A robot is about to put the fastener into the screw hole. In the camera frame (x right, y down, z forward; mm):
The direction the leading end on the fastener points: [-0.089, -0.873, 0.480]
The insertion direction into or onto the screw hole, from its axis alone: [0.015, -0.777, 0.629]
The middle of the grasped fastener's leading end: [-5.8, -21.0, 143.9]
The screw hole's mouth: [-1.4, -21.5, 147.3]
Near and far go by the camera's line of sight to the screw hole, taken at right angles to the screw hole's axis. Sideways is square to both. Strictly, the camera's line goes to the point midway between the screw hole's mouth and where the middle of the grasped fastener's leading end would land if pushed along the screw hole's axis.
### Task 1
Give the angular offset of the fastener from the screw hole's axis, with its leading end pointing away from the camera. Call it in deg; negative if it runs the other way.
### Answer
-10
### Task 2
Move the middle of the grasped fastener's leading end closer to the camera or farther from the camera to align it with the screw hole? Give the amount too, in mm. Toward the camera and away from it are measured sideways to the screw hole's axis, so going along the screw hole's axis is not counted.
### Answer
farther, 2.1 mm
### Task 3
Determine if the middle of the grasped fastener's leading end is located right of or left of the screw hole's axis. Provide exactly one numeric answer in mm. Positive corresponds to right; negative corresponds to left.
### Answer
-4.5
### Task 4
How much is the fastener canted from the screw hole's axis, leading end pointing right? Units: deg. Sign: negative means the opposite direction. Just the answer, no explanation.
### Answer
-6
